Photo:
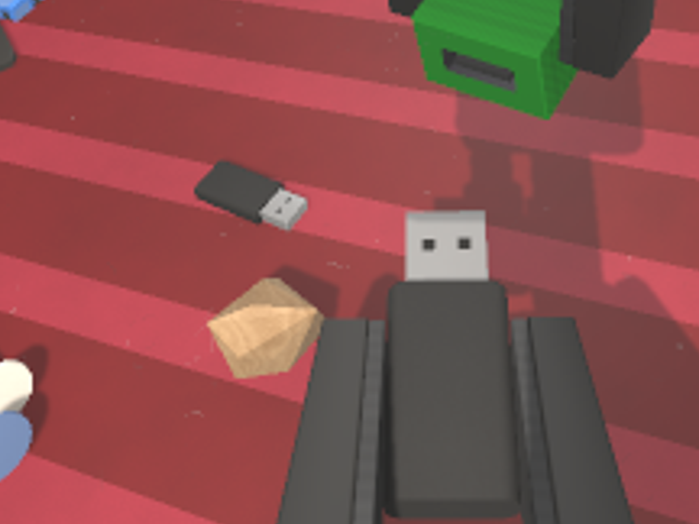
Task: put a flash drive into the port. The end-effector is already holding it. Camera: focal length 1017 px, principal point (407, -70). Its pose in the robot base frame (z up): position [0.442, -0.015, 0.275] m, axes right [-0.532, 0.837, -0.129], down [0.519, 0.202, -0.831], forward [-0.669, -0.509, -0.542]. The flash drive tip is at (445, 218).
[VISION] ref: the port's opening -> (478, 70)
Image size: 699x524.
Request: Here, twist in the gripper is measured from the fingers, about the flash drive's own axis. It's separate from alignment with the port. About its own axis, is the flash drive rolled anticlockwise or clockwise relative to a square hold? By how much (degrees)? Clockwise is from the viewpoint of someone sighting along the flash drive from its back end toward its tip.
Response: 0°
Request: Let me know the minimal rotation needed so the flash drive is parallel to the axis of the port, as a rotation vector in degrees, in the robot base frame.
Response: [-3, -4, -30]
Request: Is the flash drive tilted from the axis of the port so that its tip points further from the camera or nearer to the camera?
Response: Further
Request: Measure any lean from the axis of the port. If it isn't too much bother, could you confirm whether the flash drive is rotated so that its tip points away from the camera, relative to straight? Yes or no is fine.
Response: Yes
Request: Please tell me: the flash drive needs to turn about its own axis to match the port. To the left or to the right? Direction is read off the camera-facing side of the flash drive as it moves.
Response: Left
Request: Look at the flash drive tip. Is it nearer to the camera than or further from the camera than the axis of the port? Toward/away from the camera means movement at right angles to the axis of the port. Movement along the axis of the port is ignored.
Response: Further
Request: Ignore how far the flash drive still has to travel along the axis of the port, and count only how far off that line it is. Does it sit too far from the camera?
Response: Yes.
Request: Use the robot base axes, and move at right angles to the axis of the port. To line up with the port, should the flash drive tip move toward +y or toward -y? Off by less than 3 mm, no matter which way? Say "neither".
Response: neither
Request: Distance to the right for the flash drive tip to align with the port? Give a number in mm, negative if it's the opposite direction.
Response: -8
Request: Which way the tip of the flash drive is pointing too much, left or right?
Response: It points too much to the left.
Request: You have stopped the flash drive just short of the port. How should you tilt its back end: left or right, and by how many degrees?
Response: Left, 29°
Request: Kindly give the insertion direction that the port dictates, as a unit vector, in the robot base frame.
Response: [-0.99, 0.00, 0.11]
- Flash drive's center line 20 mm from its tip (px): (448, 345)
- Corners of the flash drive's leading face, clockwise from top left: (405, 210), (484, 209), (483, 225), (406, 226)
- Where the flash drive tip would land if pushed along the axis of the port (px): (491, 144)
